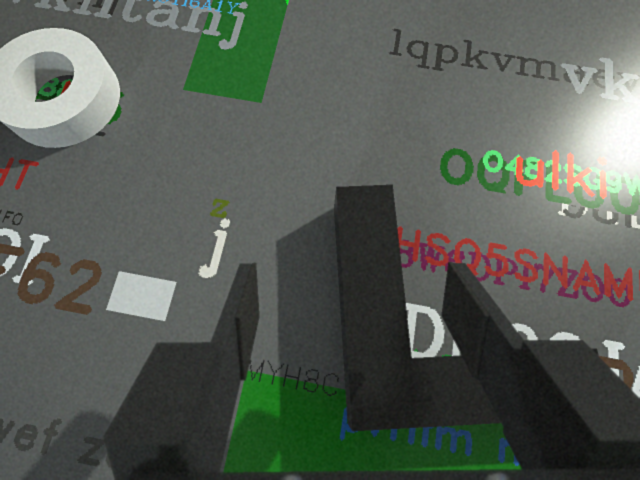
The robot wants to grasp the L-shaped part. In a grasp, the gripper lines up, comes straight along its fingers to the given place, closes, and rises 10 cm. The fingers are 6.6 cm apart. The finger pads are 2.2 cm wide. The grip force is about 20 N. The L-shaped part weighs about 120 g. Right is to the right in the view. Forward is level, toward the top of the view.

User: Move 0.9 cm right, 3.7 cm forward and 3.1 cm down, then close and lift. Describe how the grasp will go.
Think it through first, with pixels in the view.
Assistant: Open fingertips: (290, 221) and (437, 220)
Their height above the table: 2.9 cm
Way in: clear.
The fingers overlap it by 0.5 cm from their tips.
Width at the pads: 2.6 cm
Once gripped, the pads press on it about 5° from head-on.
Weight: about 120 g
Center of mass: (422, 336)
The pads can hold that.
Answer: It's held firmly, and lifts cleanly.

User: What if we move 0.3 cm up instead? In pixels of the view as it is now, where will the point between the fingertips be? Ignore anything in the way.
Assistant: (352, 288)
